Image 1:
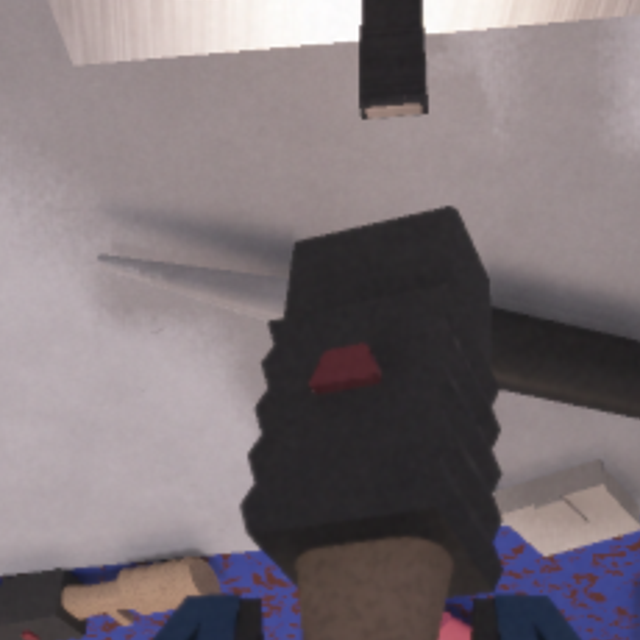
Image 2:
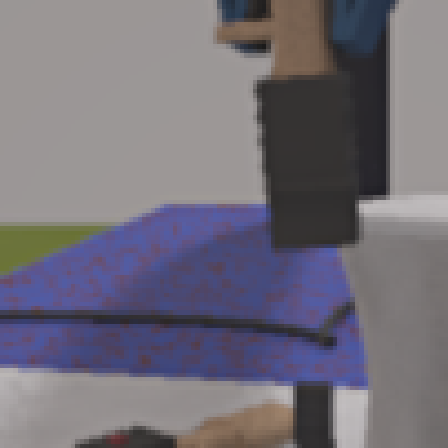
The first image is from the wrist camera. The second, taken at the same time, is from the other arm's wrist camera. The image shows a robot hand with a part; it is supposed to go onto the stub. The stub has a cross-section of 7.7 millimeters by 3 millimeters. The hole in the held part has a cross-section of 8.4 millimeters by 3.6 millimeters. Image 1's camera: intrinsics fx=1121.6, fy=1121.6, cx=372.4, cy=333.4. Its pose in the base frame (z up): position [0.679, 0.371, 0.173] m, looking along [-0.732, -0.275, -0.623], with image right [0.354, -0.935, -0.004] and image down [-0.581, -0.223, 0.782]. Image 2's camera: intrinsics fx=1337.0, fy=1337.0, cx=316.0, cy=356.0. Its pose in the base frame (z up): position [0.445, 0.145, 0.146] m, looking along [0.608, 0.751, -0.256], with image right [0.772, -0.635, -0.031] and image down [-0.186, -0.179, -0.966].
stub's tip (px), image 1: (393, 111)
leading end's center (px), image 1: (393, 261)
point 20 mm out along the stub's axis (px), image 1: (395, 240)
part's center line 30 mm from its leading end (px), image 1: (375, 543)
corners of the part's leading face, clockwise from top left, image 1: (290, 240), (455, 201), (492, 282), (338, 314)
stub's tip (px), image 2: (312, 382)
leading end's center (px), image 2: (317, 244)
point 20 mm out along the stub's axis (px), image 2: (309, 281)
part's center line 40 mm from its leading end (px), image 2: (300, 29)
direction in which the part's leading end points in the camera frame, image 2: [0.08, 0.97, 0.23]
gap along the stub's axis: 26.5 mm
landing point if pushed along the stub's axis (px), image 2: (321, 377)
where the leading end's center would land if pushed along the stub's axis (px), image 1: (391, 84)
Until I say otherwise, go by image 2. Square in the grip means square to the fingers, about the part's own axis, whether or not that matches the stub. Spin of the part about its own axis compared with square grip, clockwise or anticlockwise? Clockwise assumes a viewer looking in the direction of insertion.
anticlockwise
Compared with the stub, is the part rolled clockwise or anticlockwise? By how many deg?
anticlockwise, 15 degrees
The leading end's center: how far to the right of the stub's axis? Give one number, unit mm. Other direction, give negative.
1.7
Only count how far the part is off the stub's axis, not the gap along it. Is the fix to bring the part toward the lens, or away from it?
Toward the lens, 3.5 mm.
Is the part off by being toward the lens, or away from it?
Away from the lens, 3.5 mm.
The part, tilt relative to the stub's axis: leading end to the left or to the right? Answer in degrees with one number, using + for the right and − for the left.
3
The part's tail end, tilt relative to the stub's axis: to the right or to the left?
left
